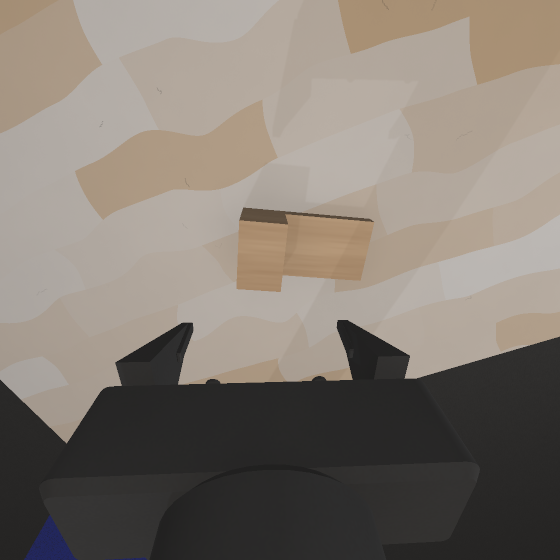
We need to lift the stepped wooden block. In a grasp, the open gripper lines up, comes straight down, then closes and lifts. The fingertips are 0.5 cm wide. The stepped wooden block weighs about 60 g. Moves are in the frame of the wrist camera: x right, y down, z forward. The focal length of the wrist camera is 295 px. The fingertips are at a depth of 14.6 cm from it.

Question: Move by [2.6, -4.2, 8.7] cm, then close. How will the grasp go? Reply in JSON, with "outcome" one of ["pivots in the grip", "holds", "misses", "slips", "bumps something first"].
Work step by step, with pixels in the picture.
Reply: Open fingertips: [259, 254] and [348, 254]
Their height above the table: 1.1 cm
Way in: a finger hits the stepped wooden block at [256, 271].
Answer: {"outcome": "bumps something first"}

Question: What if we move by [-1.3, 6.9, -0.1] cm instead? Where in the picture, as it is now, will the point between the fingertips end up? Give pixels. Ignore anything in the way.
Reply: [240, 464]

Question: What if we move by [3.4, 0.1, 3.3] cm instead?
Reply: [324, 317]
